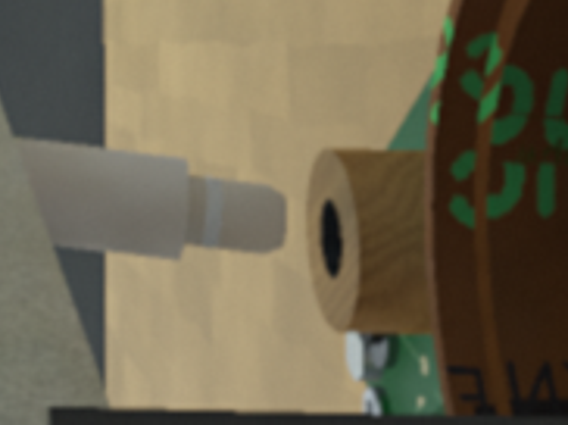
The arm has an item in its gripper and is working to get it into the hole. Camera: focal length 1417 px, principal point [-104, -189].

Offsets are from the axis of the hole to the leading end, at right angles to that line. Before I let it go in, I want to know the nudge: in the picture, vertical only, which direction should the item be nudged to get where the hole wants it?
Down
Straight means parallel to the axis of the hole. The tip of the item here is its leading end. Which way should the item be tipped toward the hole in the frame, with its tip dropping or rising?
rising
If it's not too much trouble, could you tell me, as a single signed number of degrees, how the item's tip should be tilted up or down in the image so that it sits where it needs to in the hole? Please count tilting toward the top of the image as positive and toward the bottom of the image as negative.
+5.7°
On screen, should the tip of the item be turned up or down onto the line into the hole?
up
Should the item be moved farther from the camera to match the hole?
Yes
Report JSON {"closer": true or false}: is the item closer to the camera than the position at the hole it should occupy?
{"closer": true}
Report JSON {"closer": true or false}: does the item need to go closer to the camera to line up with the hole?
{"closer": false}
